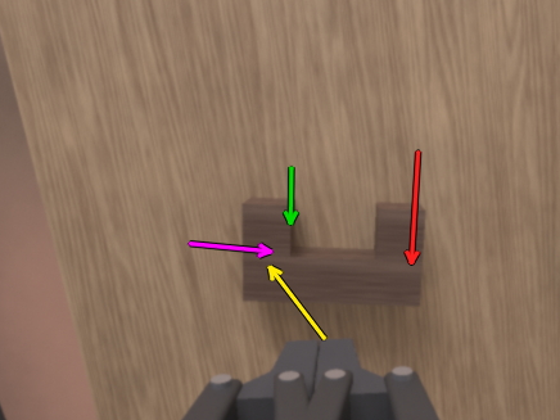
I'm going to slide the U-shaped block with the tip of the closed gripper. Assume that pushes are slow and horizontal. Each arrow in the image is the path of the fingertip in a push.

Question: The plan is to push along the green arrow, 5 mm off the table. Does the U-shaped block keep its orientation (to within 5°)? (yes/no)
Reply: no
